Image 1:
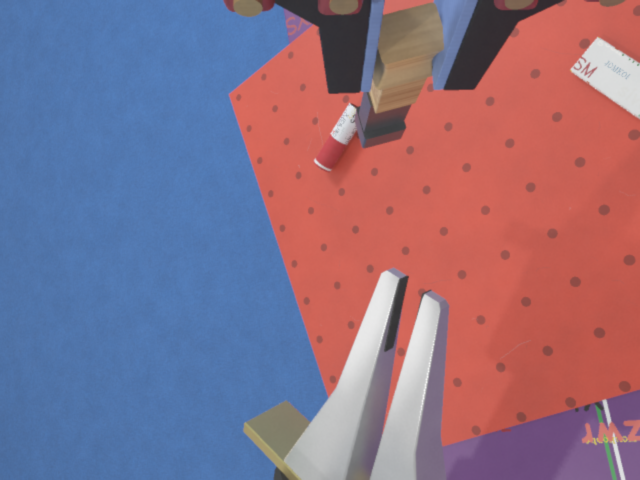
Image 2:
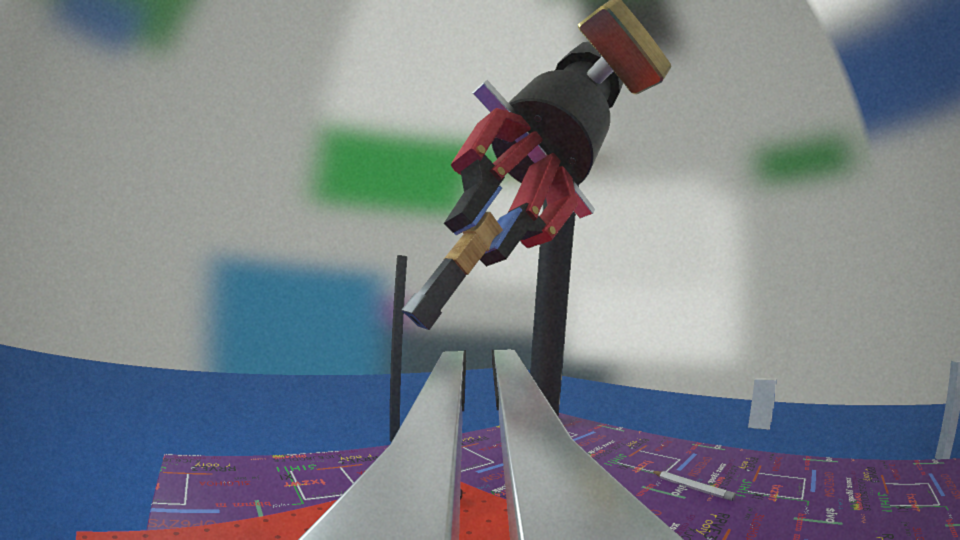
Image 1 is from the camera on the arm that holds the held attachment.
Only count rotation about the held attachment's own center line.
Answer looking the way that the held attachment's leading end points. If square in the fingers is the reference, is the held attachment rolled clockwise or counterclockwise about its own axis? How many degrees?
13.4° counterclockwise
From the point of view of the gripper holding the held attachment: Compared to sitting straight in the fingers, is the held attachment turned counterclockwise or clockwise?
counterclockwise
